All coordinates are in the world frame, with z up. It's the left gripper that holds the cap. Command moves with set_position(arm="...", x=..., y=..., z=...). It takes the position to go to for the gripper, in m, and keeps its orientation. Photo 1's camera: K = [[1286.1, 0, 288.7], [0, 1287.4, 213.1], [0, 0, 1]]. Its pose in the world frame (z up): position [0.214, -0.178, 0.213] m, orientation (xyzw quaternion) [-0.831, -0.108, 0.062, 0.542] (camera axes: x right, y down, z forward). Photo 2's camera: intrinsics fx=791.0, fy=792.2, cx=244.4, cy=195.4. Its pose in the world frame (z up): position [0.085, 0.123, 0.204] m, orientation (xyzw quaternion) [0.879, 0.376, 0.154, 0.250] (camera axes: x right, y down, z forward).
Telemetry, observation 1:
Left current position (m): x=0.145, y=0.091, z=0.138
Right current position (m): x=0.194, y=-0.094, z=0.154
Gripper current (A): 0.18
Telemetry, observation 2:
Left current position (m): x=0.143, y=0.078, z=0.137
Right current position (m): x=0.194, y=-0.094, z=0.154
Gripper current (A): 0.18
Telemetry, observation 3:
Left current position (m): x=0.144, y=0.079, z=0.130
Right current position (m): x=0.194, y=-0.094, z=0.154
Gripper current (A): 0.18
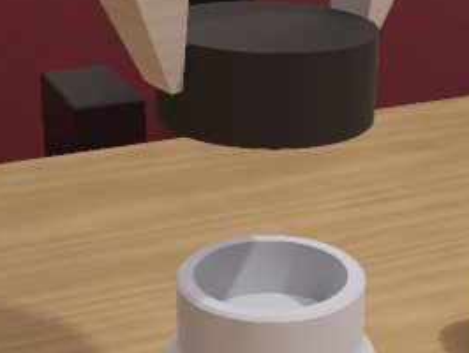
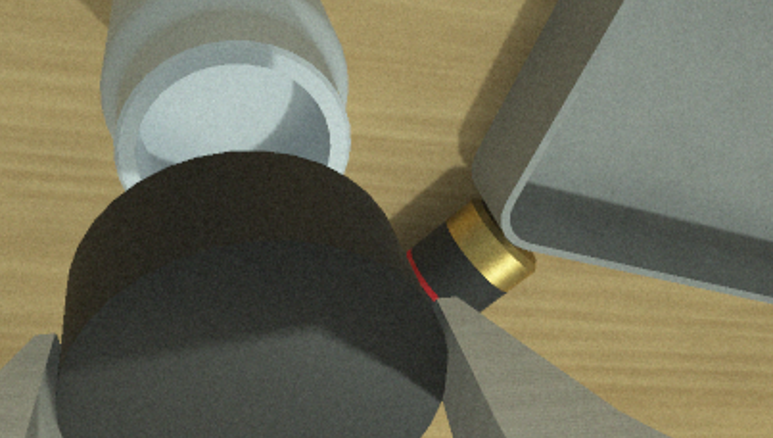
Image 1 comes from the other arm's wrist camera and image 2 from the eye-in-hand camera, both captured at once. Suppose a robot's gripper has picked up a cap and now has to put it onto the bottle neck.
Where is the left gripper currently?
x=0.144, y=0.079, z=0.130
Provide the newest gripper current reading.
0.18 A
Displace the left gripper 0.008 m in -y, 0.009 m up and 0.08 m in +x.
set_position(arm="left", x=0.224, y=0.071, z=0.139)
